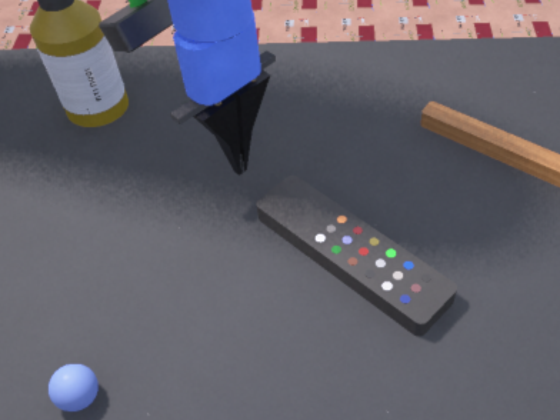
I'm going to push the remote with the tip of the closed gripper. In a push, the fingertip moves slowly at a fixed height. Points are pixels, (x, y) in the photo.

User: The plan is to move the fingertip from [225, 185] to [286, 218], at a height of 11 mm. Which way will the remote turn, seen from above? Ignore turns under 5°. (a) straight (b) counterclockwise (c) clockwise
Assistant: a
